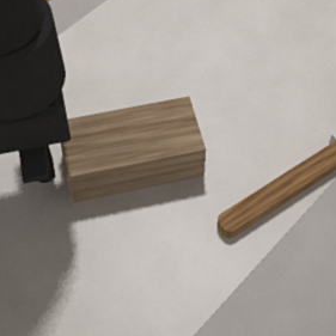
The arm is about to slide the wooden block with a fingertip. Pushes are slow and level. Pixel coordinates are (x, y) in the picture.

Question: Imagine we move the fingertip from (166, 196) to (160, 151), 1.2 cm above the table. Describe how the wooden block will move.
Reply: It slides, and turns counterclockwise by about 35° (seen from above).
